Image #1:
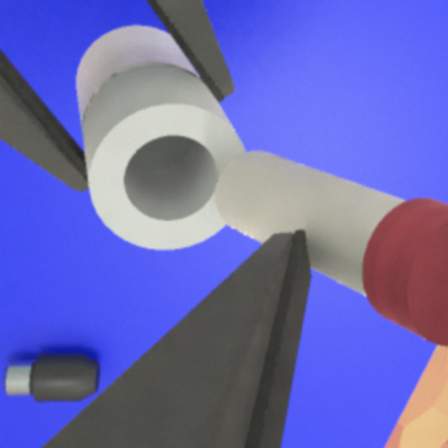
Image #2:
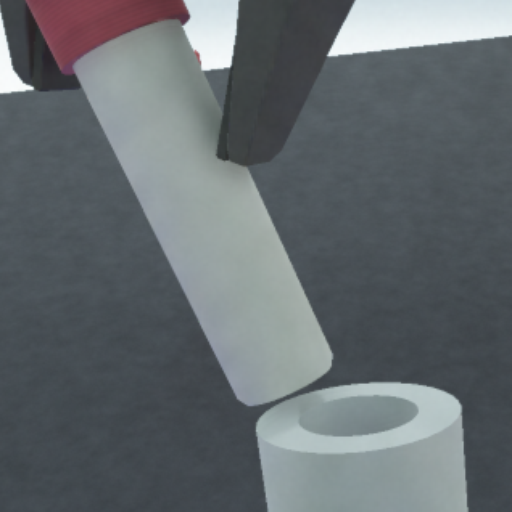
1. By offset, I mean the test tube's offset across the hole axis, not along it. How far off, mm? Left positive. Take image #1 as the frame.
-8.8 mm

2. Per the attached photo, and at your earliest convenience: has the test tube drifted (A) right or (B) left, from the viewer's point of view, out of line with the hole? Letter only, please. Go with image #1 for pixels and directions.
A

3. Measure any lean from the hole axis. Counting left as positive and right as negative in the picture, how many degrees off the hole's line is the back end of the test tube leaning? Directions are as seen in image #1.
-18°

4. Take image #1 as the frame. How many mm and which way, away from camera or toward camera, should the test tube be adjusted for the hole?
5.4 mm toward the camera.
